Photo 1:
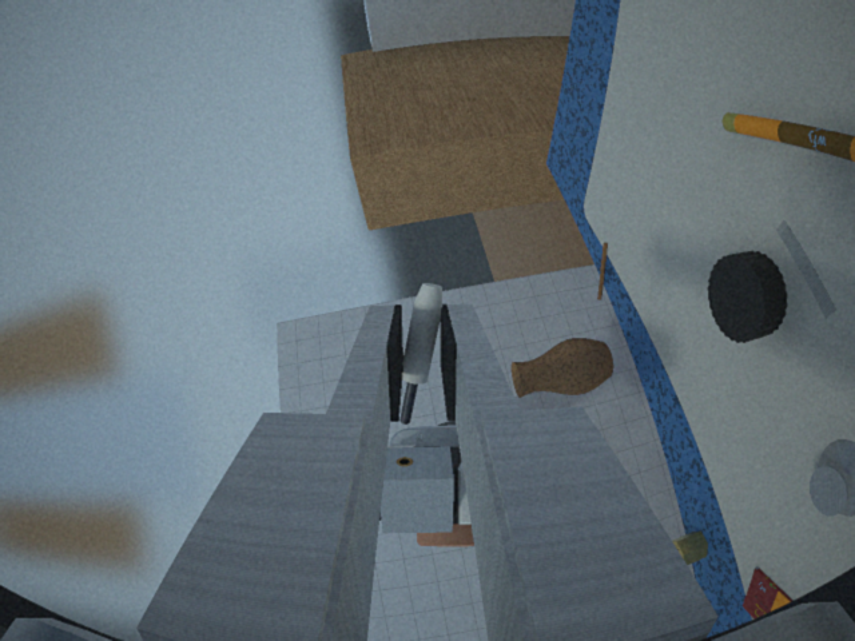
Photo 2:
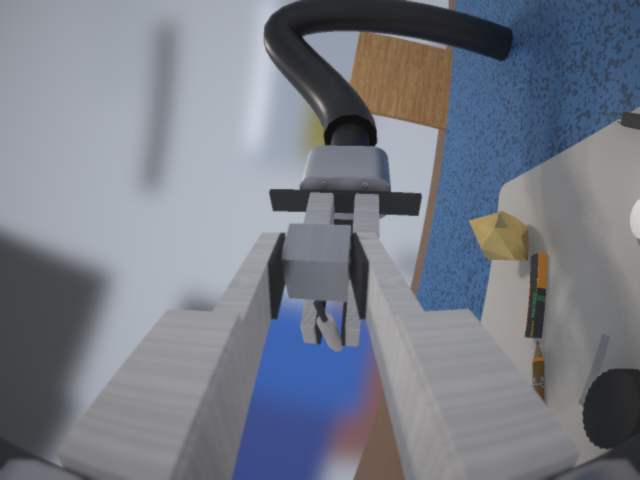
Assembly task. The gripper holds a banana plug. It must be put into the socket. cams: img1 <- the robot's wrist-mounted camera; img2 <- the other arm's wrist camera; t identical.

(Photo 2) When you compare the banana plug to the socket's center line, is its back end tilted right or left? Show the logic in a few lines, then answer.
Tip at [316, 301]
50 mm back along its center line: [337, 346]
If it were straight, that would be at [321, 344]
The difference has a component of 14.9 px right
At about 1.54 px/mm, that's 14.9 / 1.54 = 9.7 mm
Its back end leans asin(9.7 / 50) = 11° that way, so its tip points left
Final answer: Right

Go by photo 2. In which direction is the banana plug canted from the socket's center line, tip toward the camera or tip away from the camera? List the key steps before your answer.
Tip at [316, 301]
50 mm back along its center line: [337, 346]
If it were straight, that would be at [321, 344]
The difference has a component of 5.0 px toward the camera
At about 1.35 px/mm, that's 5.0 / 1.35 = 3.7 mm
Its back end leans asin(3.7 / 50) = 4° that way, so its tip points away from the camera
Final answer: Away

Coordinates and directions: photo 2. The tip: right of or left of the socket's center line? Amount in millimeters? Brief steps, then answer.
Tip at [316, 301], socket at [312, 282]
Gap along the axis ≈ 18.1 mm
Pushed straight in, it lands at [313, 281]
Its miss has a component of 1.8 px right
Scale that way ≈ 2.06 px/mm
Offset = 1.8 / 2.06 = 0.9 mm
Final answer: Right, 0.9 mm
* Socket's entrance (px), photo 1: [404, 461]
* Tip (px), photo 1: [404, 422]
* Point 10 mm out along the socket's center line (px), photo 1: [403, 440]
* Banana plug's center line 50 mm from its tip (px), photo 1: [431, 289]
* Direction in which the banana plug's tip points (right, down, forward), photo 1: [-0.19, 0.95, 0.24]
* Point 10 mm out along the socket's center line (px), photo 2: [313, 294]
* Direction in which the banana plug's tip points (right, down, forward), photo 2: [-0.27, -0.72, -0.64]
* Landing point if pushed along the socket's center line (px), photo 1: [406, 462]

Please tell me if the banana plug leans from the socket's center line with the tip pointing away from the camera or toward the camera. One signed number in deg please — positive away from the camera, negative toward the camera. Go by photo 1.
-1
